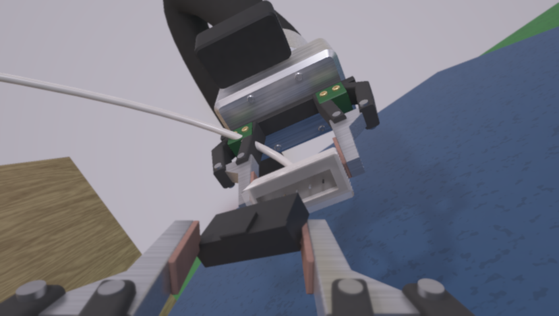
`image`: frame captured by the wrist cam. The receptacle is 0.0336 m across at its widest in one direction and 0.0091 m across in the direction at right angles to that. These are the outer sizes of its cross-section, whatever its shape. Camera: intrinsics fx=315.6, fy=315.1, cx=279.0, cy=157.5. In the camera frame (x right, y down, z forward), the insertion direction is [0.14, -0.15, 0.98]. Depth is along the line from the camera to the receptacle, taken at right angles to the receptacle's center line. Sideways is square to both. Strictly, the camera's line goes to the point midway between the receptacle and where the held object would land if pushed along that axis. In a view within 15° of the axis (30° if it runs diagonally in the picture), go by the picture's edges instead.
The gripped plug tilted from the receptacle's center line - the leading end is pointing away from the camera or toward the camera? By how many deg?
toward, 22°
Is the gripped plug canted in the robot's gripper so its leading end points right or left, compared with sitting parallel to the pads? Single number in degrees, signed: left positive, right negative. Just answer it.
-17
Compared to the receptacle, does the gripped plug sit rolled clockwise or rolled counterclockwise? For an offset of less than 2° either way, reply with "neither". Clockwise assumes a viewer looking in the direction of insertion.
neither
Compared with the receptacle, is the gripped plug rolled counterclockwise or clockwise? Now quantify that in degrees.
0°
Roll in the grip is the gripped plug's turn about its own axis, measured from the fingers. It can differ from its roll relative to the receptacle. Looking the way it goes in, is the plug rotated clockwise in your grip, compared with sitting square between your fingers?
No
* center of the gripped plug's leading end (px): (260, 213)
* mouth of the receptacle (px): (296, 194)
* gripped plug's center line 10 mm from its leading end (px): (249, 233)
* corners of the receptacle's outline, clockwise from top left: (255, 198), (329, 168), (338, 189), (264, 217)
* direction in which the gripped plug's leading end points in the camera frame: [0.29, -0.47, 0.84]
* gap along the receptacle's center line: 27.6 mm
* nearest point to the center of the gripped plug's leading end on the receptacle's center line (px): (288, 215)
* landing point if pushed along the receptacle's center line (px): (273, 192)
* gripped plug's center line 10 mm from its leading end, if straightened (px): (253, 224)
